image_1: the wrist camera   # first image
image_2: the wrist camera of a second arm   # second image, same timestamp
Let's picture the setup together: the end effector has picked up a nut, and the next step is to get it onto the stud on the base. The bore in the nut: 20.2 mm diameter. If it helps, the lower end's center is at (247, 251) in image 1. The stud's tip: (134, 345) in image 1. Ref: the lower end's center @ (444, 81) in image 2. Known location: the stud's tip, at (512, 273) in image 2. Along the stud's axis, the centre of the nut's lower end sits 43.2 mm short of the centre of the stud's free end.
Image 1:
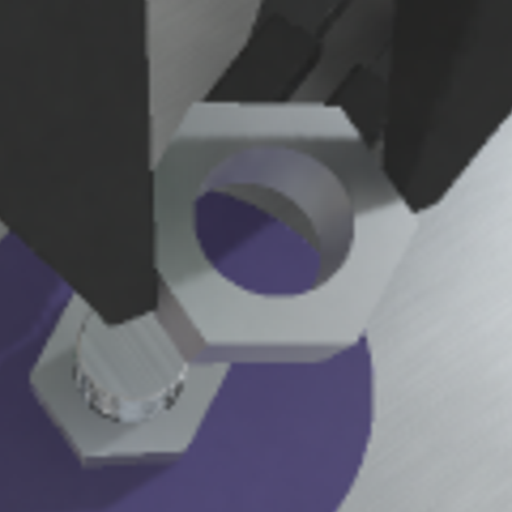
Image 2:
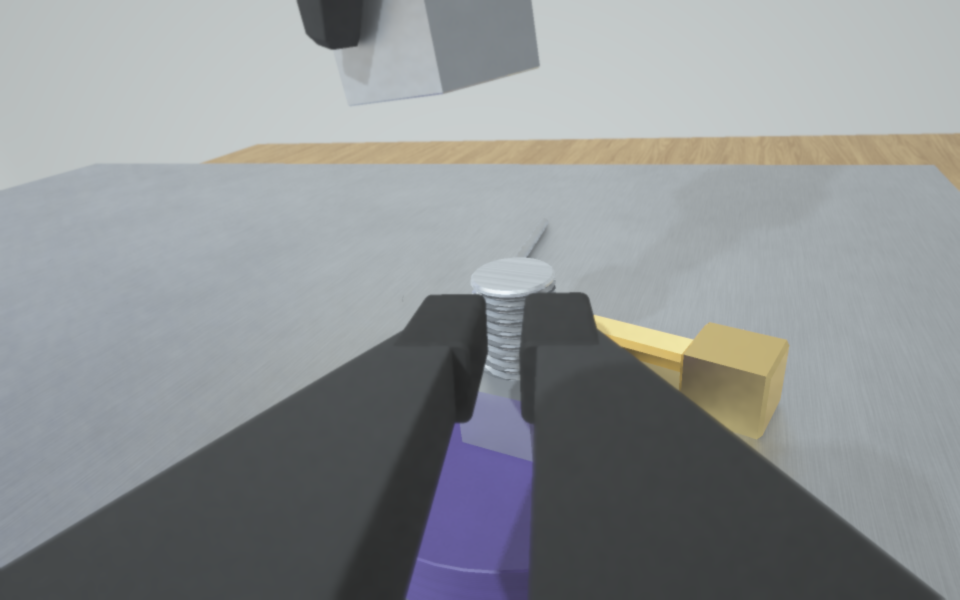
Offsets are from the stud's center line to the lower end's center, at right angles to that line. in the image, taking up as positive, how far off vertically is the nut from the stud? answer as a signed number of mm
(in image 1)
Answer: +4.7 mm
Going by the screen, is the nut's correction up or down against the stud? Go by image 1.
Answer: The correction is down on the screen.
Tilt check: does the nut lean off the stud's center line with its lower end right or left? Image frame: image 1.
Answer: Left
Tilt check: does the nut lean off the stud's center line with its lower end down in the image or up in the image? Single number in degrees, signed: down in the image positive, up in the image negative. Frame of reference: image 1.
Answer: -2
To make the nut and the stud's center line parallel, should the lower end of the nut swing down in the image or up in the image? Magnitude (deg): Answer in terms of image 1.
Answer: Down, 2 degrees
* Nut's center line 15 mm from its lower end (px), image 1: (271, 224)
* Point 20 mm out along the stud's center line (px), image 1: (140, 318)
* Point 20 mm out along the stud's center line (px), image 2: (505, 187)
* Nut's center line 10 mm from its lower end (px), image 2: (431, 20)
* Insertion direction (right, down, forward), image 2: [0.10, 0.89, 0.45]
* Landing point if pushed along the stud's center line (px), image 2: (470, 297)
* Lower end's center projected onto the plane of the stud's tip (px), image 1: (215, 320)
